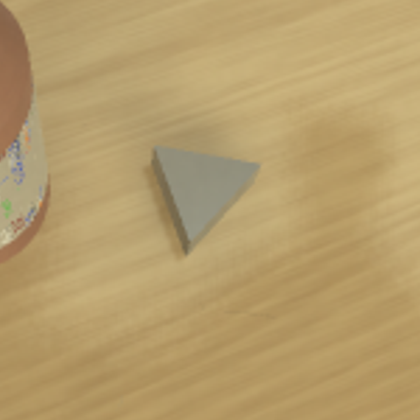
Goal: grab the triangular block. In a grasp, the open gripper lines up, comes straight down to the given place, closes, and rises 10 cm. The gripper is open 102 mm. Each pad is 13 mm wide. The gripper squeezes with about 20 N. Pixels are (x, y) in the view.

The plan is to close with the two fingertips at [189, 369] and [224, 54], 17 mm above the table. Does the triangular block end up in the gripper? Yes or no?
No
